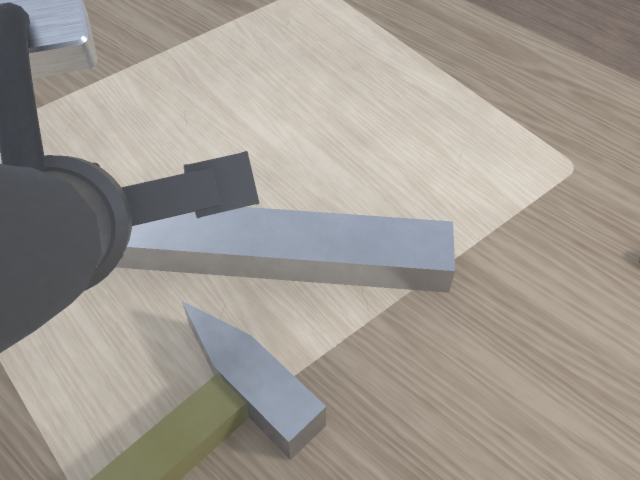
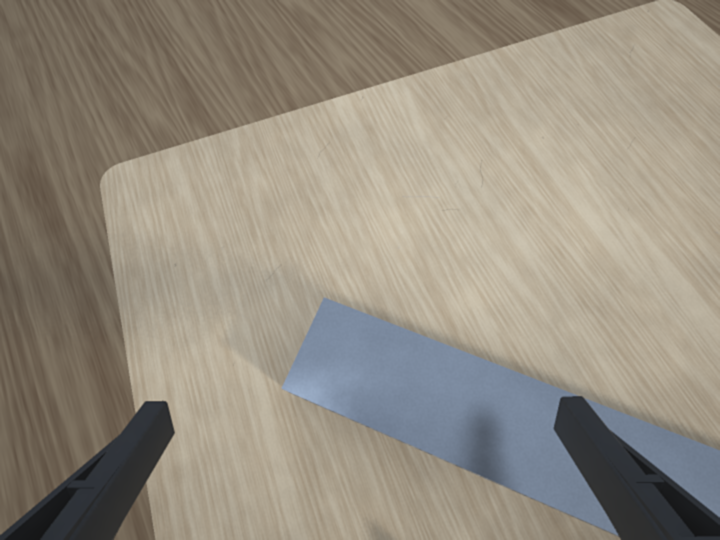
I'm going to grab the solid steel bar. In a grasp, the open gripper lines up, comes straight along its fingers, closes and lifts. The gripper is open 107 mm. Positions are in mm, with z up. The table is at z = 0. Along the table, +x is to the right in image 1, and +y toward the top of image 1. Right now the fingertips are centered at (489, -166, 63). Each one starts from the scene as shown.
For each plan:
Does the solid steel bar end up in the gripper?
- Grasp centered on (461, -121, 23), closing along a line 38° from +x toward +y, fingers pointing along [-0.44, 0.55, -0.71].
No
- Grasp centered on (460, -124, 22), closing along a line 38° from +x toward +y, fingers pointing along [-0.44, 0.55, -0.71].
No
